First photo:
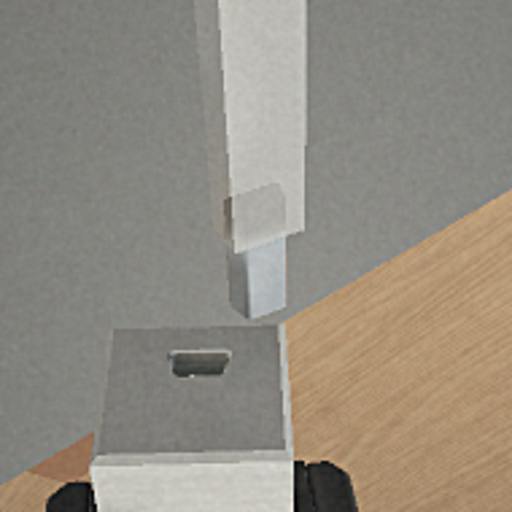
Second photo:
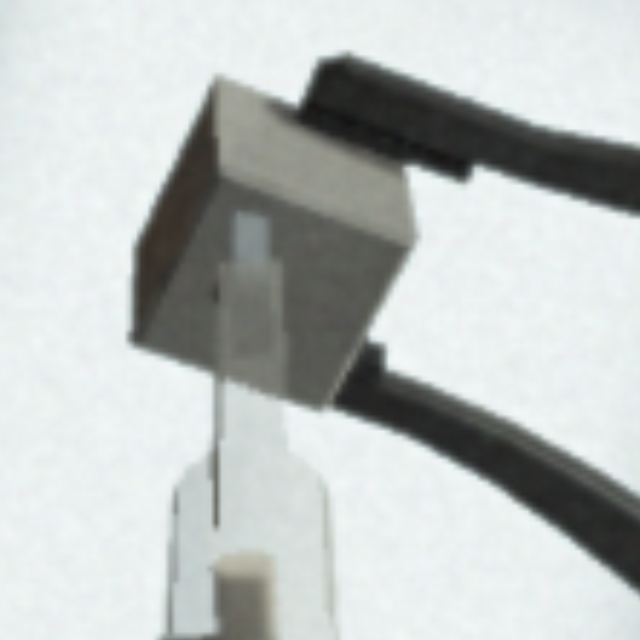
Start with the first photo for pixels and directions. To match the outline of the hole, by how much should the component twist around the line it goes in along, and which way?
Clockwise, 26°.
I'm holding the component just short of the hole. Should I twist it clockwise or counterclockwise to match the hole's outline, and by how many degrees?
Clockwise, 26 degrees.
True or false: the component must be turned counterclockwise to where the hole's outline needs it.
False
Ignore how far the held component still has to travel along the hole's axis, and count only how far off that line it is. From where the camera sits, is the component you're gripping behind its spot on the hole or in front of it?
Behind
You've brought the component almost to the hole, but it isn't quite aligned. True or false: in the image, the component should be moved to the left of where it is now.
True
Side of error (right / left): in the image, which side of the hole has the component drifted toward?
Right
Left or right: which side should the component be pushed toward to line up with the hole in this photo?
left
